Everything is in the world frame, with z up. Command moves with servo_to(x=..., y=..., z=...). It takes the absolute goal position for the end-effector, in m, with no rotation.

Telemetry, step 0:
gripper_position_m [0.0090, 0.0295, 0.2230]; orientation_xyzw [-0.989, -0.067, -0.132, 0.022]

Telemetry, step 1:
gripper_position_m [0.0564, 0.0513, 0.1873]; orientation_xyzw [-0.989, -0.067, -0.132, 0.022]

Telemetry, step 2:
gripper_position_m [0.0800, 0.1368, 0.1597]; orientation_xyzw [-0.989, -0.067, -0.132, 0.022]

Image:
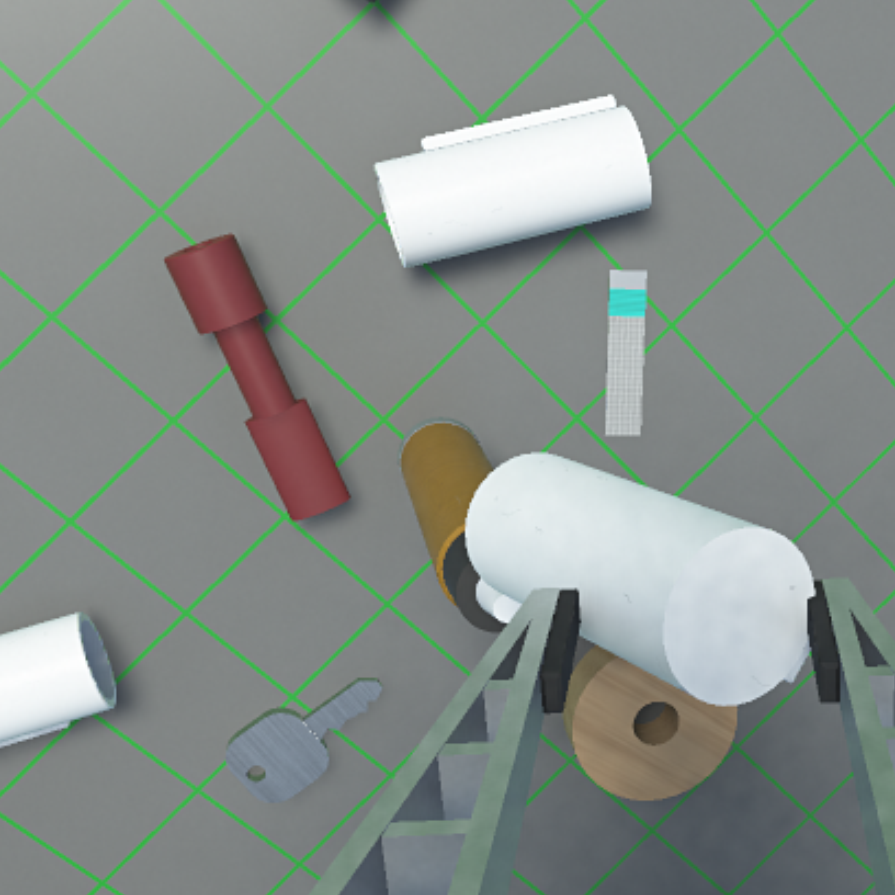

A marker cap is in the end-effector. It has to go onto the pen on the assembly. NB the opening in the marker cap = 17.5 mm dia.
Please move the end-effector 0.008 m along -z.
servo_to(x=0.0800, y=0.1368, z=0.1517)

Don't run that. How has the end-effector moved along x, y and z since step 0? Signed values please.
[0.0710, 0.1073, -0.0633]

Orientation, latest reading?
[-0.989, -0.067, -0.132, 0.022]
